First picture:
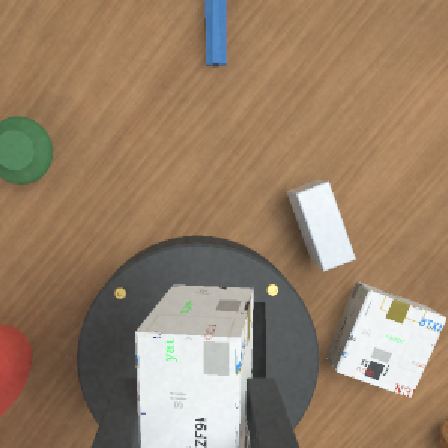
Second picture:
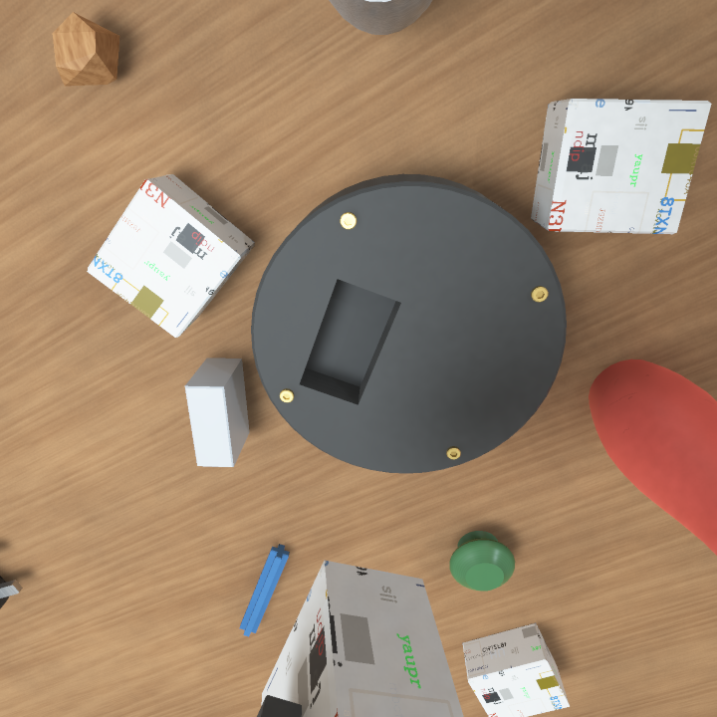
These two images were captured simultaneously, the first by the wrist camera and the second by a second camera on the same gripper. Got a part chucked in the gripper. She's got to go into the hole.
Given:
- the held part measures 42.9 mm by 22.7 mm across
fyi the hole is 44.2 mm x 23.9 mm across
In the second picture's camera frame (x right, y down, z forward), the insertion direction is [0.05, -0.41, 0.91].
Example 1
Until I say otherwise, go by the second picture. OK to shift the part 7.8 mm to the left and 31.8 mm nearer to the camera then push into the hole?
No. Swing the part's back end 10° to the left, pivoting on its leading end. Then make that move, and slide it straight in.

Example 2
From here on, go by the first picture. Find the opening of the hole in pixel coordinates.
(240, 348)

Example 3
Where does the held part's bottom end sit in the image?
(213, 356)

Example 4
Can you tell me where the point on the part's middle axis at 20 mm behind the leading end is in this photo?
(202, 387)

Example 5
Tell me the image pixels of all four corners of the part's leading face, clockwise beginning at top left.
(176, 286), (250, 290), (248, 424), (178, 418)

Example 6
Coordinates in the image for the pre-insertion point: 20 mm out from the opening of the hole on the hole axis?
(243, 363)

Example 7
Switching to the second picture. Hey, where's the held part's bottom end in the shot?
(338, 635)

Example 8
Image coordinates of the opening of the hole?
(348, 345)

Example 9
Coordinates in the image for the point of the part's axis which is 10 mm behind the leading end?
(343, 678)

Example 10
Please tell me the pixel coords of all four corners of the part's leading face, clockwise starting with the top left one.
(326, 560), (416, 577), (349, 697), (266, 688)

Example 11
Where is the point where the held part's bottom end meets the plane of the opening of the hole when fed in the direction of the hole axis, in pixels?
(359, 422)

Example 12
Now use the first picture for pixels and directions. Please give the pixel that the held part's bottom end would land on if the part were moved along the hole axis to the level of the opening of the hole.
(206, 288)

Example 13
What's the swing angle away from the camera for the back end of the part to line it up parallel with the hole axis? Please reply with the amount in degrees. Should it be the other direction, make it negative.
-1

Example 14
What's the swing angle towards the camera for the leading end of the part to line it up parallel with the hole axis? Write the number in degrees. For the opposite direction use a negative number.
-1
